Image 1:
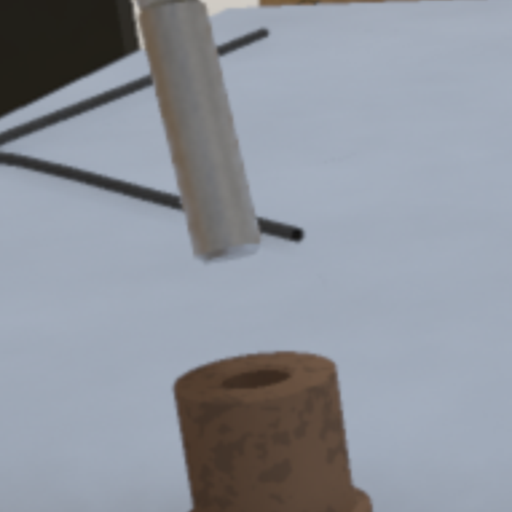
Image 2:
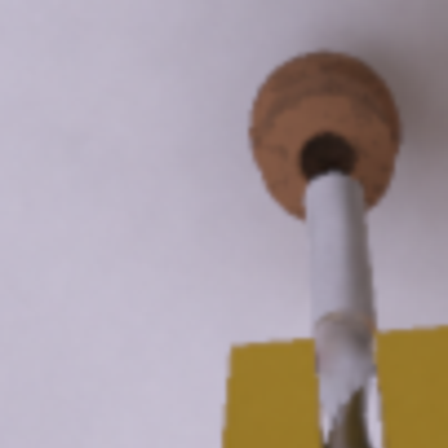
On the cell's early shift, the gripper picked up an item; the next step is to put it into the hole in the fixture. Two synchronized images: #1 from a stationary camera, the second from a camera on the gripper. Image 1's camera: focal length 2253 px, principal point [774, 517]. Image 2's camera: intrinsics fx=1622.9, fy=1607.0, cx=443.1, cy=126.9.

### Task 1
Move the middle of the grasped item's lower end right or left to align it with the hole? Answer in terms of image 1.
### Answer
Right

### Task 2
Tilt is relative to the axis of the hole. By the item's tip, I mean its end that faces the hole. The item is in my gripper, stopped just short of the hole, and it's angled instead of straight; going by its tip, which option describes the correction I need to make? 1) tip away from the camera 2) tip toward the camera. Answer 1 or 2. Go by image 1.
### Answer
1

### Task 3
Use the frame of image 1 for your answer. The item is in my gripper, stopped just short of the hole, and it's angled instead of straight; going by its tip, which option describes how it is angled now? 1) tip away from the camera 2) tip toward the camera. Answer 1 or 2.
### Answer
2

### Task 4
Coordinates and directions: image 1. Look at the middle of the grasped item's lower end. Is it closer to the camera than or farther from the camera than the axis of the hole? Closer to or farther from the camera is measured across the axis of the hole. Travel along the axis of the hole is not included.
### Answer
Farther

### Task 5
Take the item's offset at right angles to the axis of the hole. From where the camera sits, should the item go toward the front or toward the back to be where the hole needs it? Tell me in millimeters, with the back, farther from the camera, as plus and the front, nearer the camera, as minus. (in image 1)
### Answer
-1 mm

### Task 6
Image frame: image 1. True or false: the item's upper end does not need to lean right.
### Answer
false

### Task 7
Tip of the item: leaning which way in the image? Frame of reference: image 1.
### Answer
Right

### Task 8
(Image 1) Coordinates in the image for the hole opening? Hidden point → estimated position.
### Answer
[255, 376]

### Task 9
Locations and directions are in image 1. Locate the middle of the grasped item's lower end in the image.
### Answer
[230, 257]

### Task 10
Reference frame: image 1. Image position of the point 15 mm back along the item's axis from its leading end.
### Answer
[200, 131]

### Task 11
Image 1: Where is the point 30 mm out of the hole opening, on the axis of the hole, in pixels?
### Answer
[217, 128]

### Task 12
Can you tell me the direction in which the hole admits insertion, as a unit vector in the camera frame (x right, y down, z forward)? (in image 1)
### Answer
[0.06, 0.93, 0.37]

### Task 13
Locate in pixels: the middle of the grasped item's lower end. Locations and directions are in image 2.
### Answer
[334, 194]

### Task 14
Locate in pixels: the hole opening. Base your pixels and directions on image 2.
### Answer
[327, 161]

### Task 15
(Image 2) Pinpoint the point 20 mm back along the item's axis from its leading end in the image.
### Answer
[341, 286]

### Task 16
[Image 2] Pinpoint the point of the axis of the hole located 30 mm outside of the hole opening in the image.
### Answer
[332, 217]

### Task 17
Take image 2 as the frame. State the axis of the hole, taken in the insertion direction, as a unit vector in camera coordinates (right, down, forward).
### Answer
[-0.09, -0.21, 0.97]

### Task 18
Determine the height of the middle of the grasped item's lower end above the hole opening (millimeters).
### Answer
15

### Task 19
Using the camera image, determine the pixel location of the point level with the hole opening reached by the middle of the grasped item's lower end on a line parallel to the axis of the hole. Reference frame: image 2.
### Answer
[331, 169]

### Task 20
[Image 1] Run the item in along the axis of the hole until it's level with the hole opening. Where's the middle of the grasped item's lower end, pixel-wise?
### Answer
[248, 374]

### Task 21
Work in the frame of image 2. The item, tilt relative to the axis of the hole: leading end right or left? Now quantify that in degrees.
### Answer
1° left
